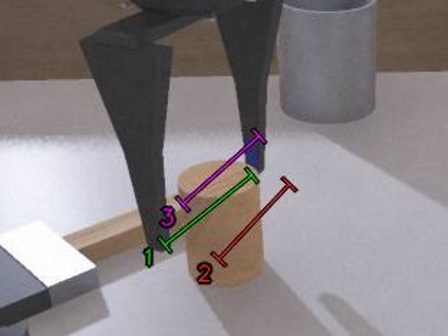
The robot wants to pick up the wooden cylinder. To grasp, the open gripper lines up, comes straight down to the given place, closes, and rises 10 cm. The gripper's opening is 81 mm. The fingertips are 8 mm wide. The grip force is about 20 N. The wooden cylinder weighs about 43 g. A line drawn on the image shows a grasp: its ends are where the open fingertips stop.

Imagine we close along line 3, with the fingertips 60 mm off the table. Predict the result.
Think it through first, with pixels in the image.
Open fingertips: (182, 204) and (258, 136)
Way in: clear.
Between the pads: nothing. They close 6 mm short of it.
Answer: The fingers miss it, and close on air.
